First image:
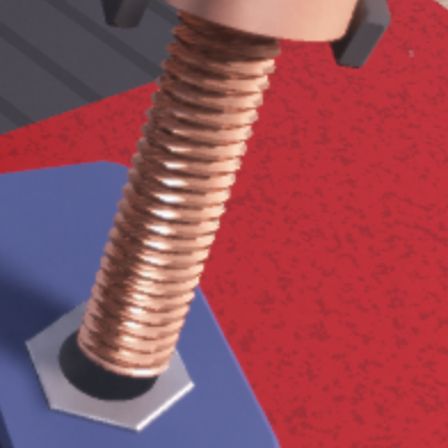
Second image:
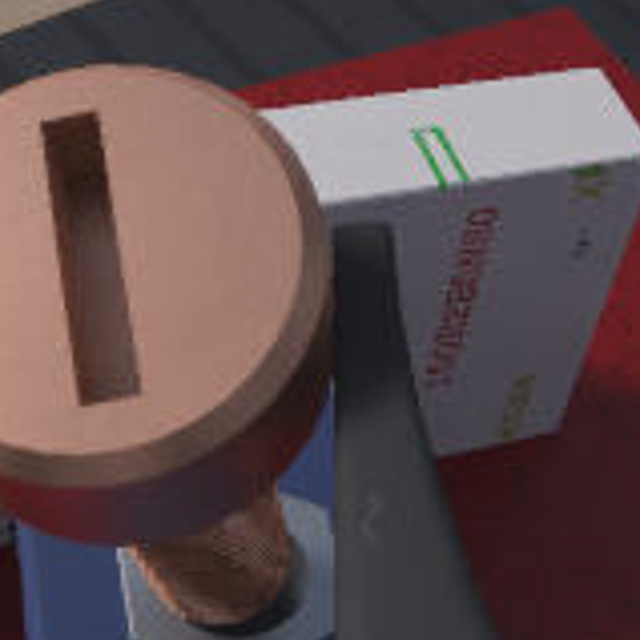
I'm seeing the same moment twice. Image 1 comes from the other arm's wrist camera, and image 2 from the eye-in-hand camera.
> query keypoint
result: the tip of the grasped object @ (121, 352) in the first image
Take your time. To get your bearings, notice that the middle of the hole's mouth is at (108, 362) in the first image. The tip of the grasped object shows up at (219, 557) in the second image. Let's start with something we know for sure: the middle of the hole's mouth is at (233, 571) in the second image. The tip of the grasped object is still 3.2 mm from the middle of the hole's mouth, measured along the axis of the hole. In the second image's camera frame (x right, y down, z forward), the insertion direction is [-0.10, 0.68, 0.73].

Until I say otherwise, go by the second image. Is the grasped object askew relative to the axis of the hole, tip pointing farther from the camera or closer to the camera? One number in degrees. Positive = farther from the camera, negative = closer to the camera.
18
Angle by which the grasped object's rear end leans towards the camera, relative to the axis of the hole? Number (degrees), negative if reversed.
18
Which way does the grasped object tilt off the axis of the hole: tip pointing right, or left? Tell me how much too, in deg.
8 degrees right
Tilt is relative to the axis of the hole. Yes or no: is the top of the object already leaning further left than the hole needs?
yes
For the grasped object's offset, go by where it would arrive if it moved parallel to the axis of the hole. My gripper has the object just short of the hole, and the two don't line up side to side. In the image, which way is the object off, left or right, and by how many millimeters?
Left, 2.2 mm
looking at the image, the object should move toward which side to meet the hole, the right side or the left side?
the right side
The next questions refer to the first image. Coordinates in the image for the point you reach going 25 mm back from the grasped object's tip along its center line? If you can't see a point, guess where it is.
(157, 245)
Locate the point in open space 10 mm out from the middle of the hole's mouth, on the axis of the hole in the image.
(116, 329)
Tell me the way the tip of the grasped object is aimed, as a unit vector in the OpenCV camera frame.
[-0.20, 0.84, 0.50]
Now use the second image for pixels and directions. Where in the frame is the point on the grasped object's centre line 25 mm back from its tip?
(196, 503)
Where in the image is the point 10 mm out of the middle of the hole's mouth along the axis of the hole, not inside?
(239, 531)
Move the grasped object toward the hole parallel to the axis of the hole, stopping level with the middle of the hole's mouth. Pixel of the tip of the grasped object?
(218, 569)
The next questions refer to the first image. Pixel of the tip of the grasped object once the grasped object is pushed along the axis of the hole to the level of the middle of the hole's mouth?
(119, 362)
